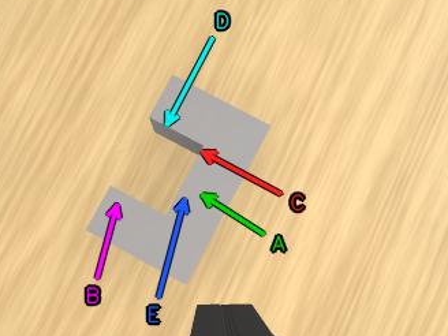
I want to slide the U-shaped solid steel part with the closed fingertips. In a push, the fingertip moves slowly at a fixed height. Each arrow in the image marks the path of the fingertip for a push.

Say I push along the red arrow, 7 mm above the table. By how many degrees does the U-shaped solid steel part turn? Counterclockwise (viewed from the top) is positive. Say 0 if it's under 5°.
31
